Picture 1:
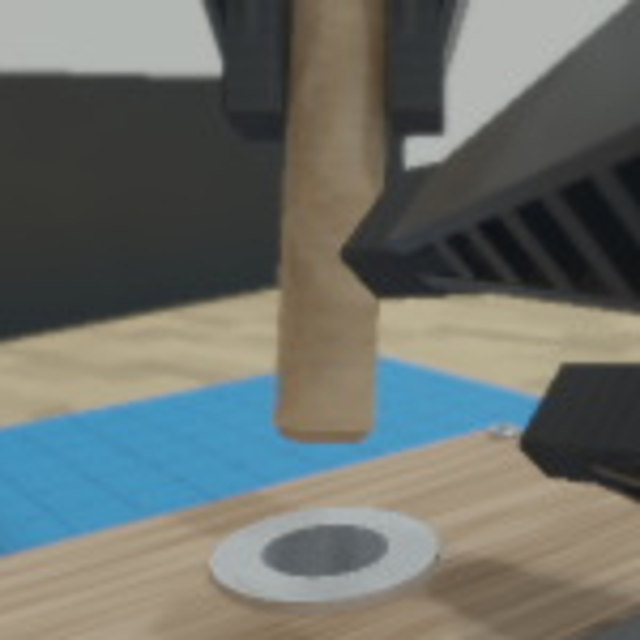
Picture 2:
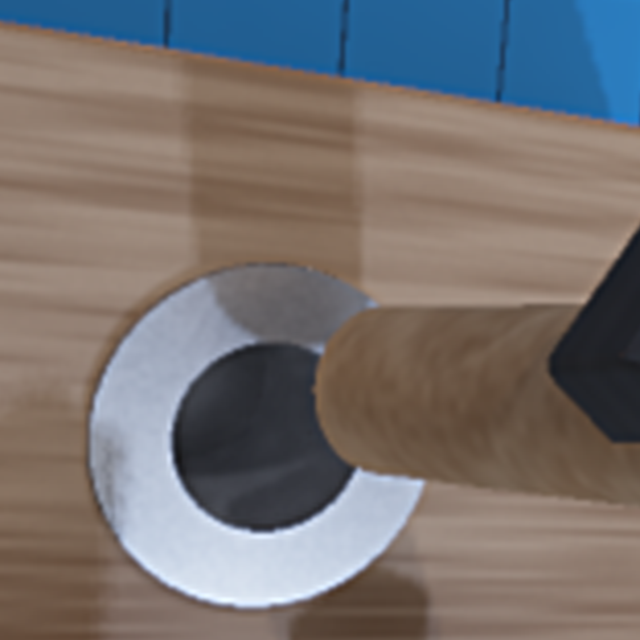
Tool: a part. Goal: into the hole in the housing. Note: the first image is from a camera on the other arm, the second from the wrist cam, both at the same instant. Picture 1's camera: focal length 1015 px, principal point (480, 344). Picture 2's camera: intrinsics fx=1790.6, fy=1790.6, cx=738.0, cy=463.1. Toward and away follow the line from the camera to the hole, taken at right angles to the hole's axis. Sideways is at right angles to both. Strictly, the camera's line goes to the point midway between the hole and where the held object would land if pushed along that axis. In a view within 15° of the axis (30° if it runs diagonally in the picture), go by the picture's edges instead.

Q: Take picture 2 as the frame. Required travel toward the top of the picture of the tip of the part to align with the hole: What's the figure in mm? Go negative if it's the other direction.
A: -7.4
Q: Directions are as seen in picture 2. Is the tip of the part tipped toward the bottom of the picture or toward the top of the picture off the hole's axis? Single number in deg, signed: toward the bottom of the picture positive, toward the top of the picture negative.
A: +13
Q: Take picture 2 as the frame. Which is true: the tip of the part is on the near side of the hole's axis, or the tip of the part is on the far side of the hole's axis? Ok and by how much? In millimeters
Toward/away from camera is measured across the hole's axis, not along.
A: Far side, 0.8 mm
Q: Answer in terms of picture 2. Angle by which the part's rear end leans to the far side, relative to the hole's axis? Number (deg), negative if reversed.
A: +6
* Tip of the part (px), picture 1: (323, 441)
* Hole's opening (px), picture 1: (325, 549)
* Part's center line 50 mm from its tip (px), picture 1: (340, 49)
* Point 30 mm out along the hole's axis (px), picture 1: (312, 305)
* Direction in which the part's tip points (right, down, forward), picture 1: [-0.04, 1.00, -0.03]
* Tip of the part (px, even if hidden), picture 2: (377, 389)
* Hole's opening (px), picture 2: (270, 438)
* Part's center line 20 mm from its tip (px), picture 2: (542, 399)
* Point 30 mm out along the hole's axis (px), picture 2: (406, 532)
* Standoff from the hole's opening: 11.3 mm
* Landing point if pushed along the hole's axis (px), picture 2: (328, 364)
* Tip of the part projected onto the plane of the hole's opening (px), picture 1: (328, 525)
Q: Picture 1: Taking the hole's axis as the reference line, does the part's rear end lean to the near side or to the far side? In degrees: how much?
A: Far side, 14 deg
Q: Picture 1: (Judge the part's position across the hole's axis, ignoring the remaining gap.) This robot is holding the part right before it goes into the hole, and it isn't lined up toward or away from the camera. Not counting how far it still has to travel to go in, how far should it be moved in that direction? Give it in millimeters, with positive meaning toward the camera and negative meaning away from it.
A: +7.4 mm
